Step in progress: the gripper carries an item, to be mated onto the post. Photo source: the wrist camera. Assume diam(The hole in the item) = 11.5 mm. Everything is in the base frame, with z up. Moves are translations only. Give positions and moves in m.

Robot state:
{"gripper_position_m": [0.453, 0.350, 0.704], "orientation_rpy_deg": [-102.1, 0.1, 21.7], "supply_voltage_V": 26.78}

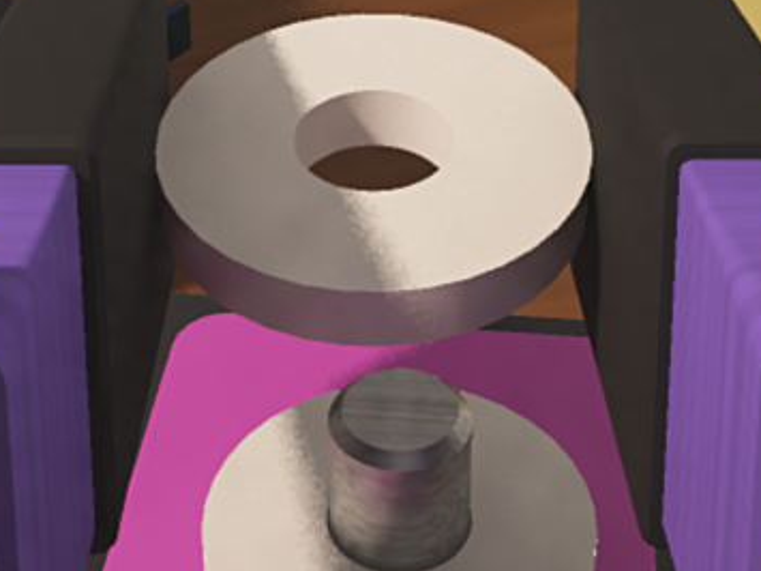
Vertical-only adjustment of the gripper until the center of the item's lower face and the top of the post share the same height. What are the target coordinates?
[0.453, 0.350, 0.687]

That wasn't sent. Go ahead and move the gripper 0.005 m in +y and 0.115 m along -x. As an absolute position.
[0.338, 0.355, 0.704]
